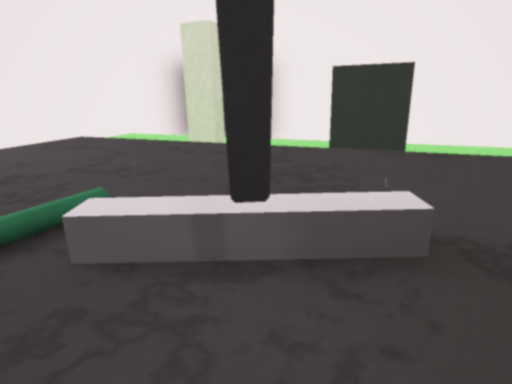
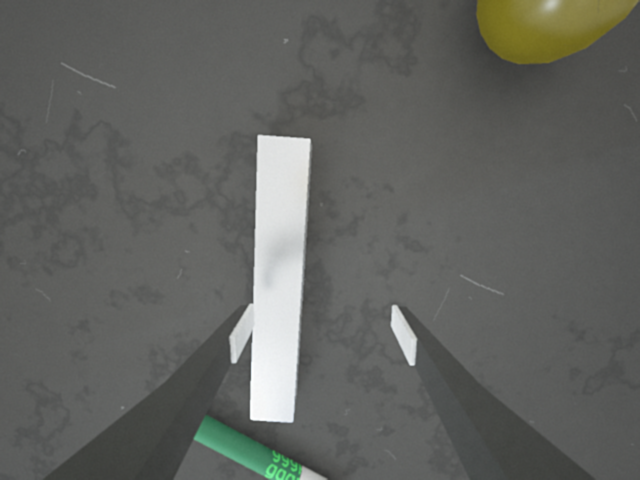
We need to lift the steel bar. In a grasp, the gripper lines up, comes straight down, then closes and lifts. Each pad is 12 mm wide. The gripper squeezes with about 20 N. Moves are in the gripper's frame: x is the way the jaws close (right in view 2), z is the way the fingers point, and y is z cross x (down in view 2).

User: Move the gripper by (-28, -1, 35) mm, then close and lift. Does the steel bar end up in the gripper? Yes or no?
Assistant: Yes

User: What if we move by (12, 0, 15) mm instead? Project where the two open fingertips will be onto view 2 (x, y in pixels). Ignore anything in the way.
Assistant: (281, 302) and (406, 303)

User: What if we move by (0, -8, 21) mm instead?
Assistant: (262, 285) and (384, 286)

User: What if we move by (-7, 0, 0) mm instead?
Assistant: (240, 314) and (377, 315)

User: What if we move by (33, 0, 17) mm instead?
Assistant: (318, 301) and (442, 302)

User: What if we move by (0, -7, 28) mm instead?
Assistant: (265, 283) and (381, 284)
